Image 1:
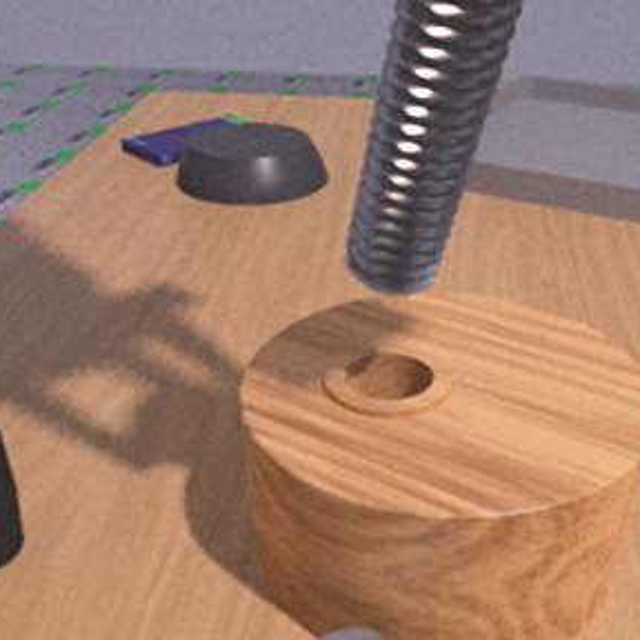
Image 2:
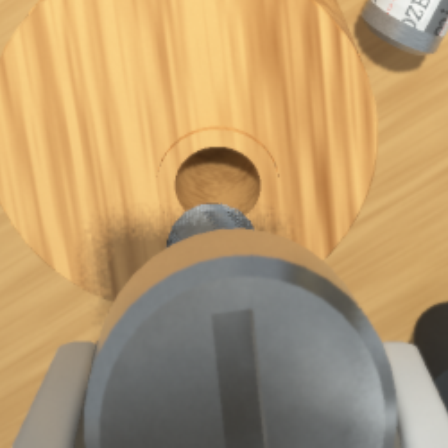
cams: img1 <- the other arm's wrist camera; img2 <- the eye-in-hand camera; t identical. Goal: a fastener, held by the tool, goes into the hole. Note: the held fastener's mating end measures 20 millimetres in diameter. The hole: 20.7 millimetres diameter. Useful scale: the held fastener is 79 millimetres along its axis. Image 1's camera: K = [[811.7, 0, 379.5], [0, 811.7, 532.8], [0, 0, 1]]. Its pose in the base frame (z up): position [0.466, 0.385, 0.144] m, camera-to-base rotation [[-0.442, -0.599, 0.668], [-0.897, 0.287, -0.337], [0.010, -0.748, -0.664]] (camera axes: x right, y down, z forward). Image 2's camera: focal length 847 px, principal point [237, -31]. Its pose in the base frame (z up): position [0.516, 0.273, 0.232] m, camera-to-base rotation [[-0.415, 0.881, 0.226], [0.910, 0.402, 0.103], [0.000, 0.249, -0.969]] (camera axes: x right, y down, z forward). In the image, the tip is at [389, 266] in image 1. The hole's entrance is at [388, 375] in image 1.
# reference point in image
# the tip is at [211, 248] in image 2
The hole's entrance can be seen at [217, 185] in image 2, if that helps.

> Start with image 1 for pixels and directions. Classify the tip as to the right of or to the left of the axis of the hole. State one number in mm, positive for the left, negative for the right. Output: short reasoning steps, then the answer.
Tip at [389, 266], hole at [388, 375]
Gap along the axis ≈ 25.4 mm
Pushed straight in, it lands at [387, 373]
Its miss has a component of 0.9 px to the left
Scale that way ≈ 4.39 px/mm
Offset = 0.9 / 4.39 = 0.2 mm
Answer: 0.2

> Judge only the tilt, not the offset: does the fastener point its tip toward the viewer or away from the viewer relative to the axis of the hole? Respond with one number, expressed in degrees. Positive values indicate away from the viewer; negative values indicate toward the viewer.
15

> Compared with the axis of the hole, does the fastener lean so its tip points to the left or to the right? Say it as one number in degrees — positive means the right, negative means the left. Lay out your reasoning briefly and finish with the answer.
Tip at [389, 266]
30 mm back along its center line: [425, 129]
If it were straight, that would be at [392, 107]
The difference has a component of 32.8 px to the right
At about 5.56 px/mm, that's 32.8 / 5.56 = 5.9 mm
Its tail end leans asin(5.9 / 30) = 11° that way, so its tip points to the left
Answer: -11
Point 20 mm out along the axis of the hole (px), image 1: [390, 292]
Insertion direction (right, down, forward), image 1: [-0.01, 0.75, 0.66]
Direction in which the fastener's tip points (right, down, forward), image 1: [-0.20, 0.54, 0.82]
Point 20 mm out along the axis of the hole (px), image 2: [215, 231]
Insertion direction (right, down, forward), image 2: [0.00, -0.25, 0.97]
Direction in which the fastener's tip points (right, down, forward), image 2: [-0.08, 0.07, 0.99]
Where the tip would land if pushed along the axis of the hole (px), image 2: [215, 188]
